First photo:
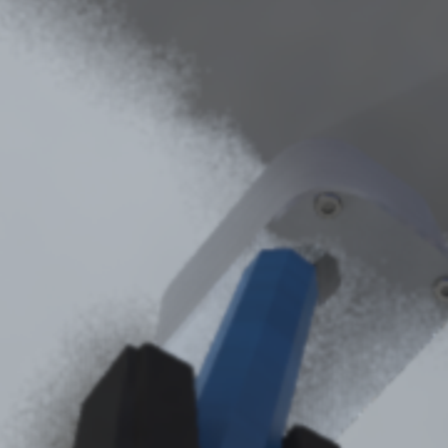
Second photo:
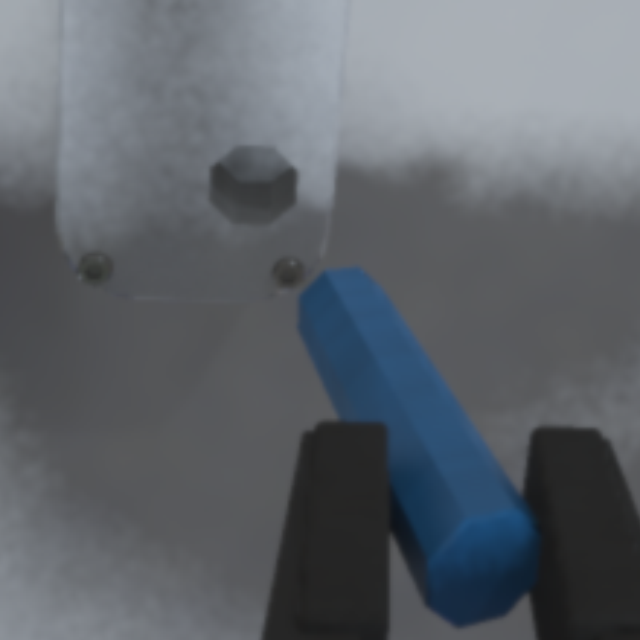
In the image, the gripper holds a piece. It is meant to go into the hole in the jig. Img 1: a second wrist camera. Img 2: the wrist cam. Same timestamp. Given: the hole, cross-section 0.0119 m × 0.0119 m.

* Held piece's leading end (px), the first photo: (281, 280)
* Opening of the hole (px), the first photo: (305, 277)
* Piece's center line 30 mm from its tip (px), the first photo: (238, 405)
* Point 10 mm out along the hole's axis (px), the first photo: (310, 310)
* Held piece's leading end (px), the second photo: (339, 306)
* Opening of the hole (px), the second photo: (253, 185)
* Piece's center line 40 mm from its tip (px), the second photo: (460, 522)
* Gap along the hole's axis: 20 mm
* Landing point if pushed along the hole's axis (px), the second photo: (332, 228)
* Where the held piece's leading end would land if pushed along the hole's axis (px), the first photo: (274, 215)
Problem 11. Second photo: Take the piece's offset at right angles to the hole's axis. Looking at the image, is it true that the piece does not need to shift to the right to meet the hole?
Yes
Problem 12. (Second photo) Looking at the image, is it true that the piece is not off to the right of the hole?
No
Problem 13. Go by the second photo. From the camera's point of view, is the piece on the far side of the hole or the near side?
The far side
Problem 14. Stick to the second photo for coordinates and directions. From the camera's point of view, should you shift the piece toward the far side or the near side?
The near side
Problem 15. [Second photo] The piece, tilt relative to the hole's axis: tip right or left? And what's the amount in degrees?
Left, 12.5 deg
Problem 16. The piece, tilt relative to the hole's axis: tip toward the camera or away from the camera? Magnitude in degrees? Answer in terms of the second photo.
Away, 3.5 deg
